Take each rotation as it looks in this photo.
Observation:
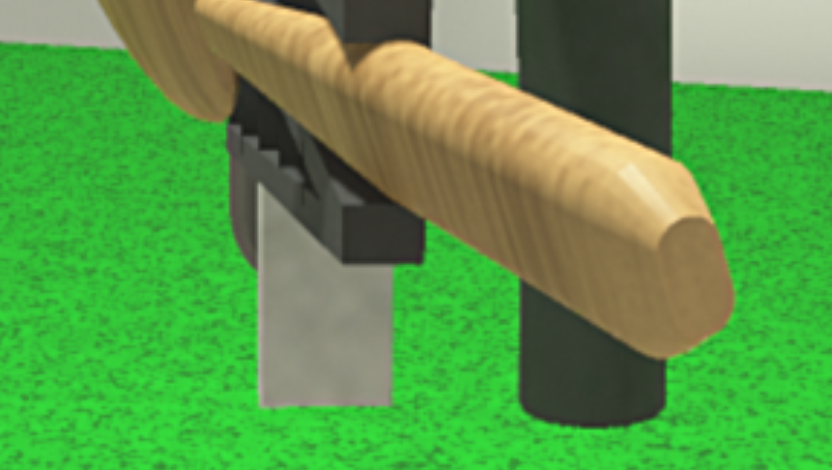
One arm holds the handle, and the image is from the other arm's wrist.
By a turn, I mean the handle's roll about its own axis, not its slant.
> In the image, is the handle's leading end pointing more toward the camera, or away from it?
Toward
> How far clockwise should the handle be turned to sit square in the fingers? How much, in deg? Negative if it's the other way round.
+19
